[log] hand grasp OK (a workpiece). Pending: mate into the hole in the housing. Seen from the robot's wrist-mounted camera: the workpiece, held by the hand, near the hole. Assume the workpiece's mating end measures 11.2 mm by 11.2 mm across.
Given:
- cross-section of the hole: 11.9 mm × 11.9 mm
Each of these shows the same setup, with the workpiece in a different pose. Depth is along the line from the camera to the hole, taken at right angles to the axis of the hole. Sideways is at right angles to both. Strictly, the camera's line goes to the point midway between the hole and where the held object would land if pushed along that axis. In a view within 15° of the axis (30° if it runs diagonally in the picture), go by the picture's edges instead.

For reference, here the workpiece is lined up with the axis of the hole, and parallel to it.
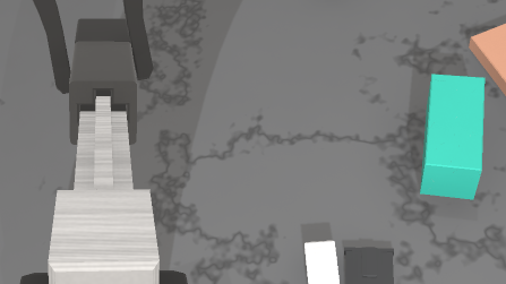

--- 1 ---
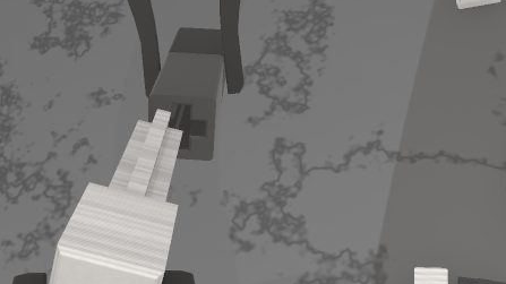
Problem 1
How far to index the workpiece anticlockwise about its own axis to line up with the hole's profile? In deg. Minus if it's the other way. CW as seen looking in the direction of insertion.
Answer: 11
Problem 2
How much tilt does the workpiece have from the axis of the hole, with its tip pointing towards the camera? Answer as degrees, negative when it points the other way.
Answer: -3
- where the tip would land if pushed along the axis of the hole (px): (161, 126)
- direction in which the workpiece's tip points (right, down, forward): [0.11, -0.29, 0.95]

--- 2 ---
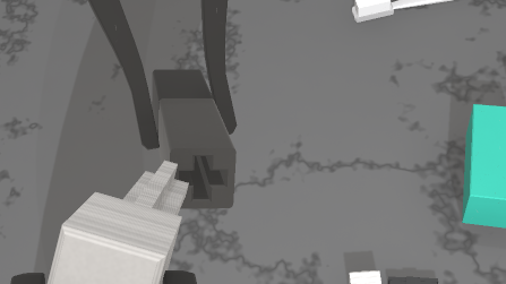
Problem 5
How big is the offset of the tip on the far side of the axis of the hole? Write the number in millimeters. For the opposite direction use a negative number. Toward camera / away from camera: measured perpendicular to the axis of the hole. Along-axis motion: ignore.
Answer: -2.3
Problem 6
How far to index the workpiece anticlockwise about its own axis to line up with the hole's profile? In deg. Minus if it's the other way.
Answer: 13
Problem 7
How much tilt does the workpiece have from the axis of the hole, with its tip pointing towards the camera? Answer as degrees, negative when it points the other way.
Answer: -16
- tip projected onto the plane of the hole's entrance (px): (165, 179)
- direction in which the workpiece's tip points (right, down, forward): [0.13, -0.11, 0.99]

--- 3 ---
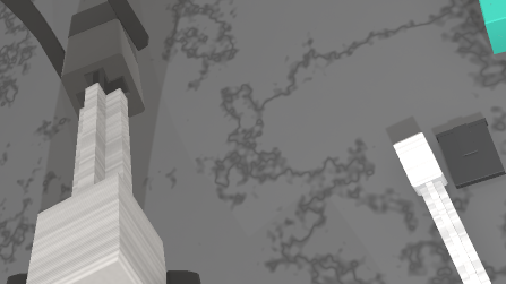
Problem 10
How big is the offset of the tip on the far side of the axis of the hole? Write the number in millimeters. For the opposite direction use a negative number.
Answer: 0.1
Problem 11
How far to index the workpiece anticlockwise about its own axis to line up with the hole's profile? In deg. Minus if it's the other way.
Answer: -8
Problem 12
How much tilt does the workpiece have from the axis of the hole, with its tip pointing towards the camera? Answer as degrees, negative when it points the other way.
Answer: 3
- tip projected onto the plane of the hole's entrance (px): (103, 94)
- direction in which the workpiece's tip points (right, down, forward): [-0.05, -0.38, 0.92]

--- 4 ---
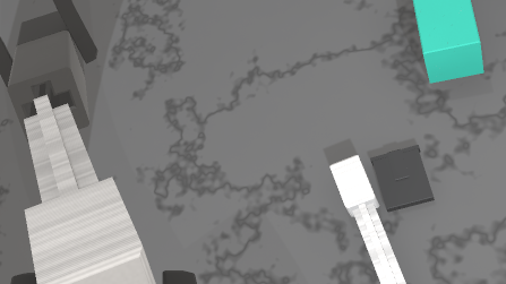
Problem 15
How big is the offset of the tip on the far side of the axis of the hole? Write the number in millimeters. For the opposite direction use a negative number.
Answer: -0.2
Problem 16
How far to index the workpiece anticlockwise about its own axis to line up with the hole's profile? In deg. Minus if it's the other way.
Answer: 0
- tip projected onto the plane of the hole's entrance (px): (48, 105)
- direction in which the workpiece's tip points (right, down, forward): [-0.23, -0.34, 0.91]

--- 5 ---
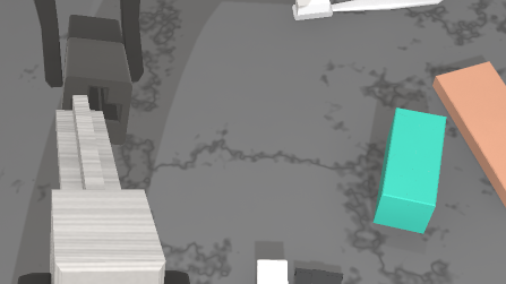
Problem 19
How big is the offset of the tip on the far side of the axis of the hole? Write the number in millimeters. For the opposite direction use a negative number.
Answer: -0.2
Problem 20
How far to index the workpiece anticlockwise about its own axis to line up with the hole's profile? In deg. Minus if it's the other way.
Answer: -4
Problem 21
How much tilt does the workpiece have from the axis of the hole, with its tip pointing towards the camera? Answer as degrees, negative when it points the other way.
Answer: 0
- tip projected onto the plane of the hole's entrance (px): (79, 111)
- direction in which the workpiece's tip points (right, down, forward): [-0.14, -0.34, 0.93]

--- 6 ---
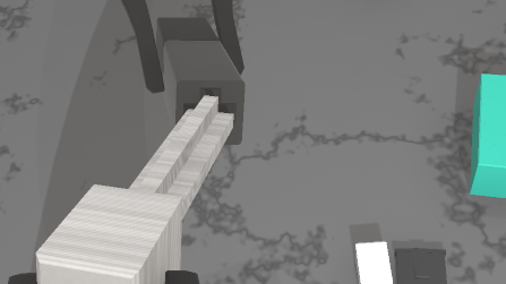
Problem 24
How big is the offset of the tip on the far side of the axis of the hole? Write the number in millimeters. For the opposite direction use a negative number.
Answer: 0.1
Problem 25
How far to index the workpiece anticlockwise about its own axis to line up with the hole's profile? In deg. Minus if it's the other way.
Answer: 0
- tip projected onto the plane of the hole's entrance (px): (209, 113)
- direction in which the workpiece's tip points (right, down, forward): [0.28, -0.34, 0.90]

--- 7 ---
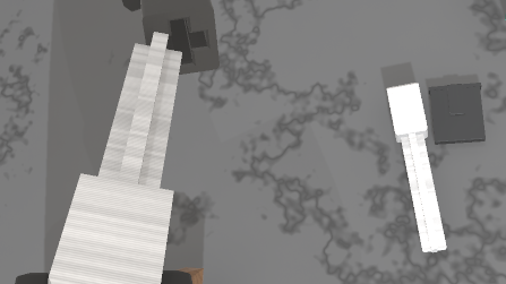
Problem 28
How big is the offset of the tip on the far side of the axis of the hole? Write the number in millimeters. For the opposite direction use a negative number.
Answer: 0.5
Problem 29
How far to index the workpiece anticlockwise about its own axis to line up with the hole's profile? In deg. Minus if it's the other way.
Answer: 17
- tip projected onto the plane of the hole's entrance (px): (157, 48)
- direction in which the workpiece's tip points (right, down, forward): [0.11, -0.55, 0.83]
